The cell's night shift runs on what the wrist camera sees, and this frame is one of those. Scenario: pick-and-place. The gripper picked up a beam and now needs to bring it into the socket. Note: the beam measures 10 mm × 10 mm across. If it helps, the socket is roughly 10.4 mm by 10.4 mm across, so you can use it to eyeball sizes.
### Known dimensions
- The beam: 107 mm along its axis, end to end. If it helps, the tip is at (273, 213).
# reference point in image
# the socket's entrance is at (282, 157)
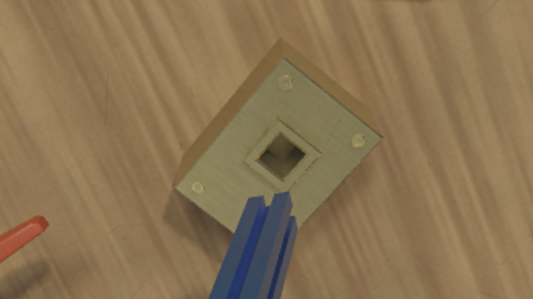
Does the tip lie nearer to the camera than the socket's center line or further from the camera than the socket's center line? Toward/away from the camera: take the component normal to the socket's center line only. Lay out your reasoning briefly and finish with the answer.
Tip at (273, 213), socket at (282, 157)
Gap along the axis ≈ 64.6 mm
Pushed straight in, it lands at (269, 139)
Its miss has a component of 18.9 px nearer to the camera
Scale that way ≈ 3.13 px/mm
Offset = 18.9 / 3.13 = 6.0 mm
Answer: nearer

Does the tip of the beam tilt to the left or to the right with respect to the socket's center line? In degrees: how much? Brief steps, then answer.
Tip at (273, 213)
30 mm back along its center line: (254, 271)
If it were straight, that would be at (275, 264)
The difference has a component of 21.8 px to the left
At about 4.82 px/mm, that's 21.8 / 4.82 = 4.5 mm
Its tail end leans asin(4.5 / 30) = 9° that way, so its tip points to the right
Answer: right, 9°

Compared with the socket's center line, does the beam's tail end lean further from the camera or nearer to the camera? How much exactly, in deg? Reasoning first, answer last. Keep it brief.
Tip at (273, 213)
30 mm back along its center line: (254, 271)
If it were straight, that would be at (275, 264)
The difference has a component of 6.2 px further from the camera
At about 4.37 px/mm, that's 6.2 / 4.37 = 1.4 mm
Its tail end leans asin(1.4 / 30) = 3° that way, so its tip points nearer to the camera
Answer: further, 3°
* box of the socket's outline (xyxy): [258, 134, 306, 180]
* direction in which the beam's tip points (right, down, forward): [0.25, -0.43, 0.87]
